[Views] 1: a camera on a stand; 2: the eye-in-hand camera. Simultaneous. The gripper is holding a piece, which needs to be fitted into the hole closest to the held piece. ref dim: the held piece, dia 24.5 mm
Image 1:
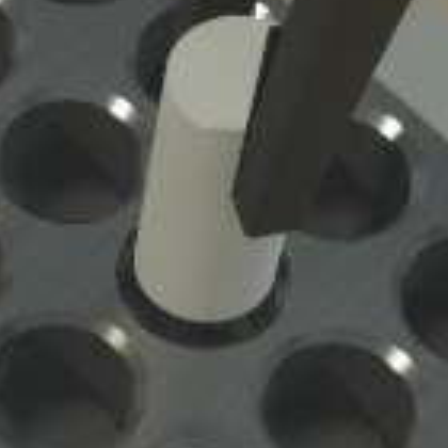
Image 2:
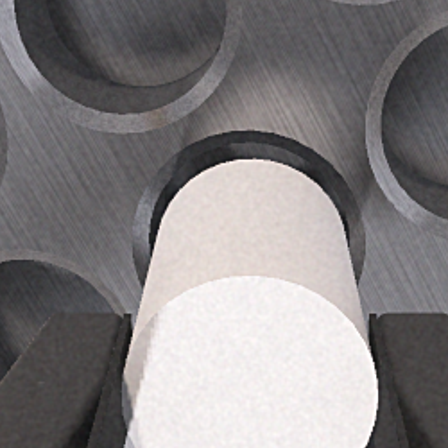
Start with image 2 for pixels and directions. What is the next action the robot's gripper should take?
Swing the piece's tail end 2° left, pivoting on its leading end. Then push it straight in.
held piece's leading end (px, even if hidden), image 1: (203, 266)
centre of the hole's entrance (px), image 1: (202, 275)
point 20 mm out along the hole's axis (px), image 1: (220, 208)
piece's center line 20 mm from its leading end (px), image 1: (219, 195)
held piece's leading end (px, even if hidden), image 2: (251, 251)
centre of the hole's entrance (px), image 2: (248, 246)
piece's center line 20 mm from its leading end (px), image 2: (250, 300)
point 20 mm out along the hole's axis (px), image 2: (240, 295)
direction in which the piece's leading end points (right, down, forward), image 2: [0.00, -0.38, 0.93]
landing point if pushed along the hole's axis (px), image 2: (252, 246)
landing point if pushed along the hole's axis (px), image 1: (202, 272)
